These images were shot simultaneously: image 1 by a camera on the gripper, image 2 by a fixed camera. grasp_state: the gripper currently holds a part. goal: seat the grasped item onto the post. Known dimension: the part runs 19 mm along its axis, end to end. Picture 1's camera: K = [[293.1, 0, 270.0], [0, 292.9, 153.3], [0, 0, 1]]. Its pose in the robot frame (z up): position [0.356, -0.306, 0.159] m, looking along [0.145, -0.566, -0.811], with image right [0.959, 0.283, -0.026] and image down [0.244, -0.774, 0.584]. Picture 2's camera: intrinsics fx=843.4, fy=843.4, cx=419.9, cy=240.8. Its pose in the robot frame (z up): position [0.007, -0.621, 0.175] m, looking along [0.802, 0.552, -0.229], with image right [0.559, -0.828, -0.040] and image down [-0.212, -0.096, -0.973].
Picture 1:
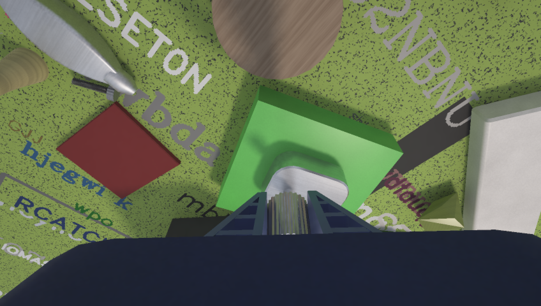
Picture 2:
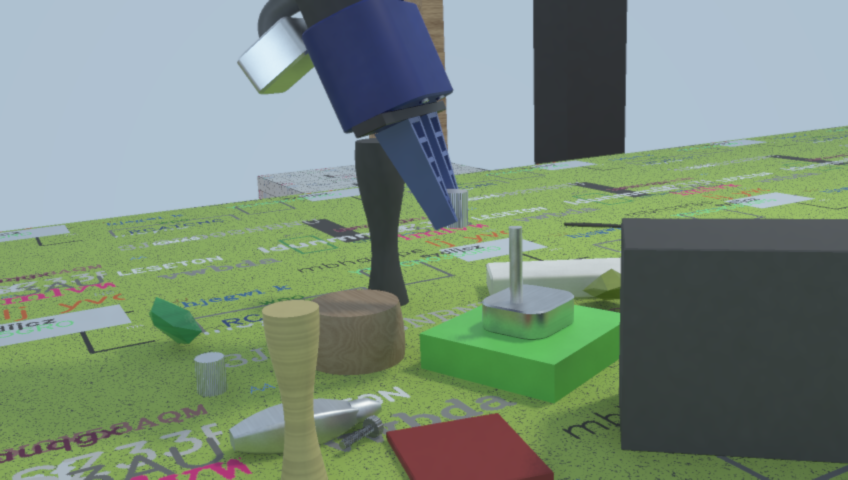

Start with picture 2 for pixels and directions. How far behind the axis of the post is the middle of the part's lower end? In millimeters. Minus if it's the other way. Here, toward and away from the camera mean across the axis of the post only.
5
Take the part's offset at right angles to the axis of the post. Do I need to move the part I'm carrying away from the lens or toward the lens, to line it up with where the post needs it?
I need to move it toward the lens.
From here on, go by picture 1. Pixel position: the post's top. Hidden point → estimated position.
(291, 256)
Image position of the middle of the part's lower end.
(287, 205)
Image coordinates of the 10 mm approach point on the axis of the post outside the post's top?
(292, 276)
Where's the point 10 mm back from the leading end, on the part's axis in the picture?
(288, 226)
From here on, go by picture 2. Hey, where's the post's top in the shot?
(515, 227)
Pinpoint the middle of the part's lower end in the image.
(453, 225)
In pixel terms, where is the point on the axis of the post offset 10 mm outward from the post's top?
(515, 208)
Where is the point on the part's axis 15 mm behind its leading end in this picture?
(453, 198)
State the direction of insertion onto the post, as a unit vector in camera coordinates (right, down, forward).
[0.04, 0.97, 0.23]
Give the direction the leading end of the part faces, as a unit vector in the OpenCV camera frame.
[0.00, 0.98, 0.22]
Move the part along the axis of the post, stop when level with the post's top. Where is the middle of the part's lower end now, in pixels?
(453, 226)
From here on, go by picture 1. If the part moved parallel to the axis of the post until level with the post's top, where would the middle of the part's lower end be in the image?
(287, 204)
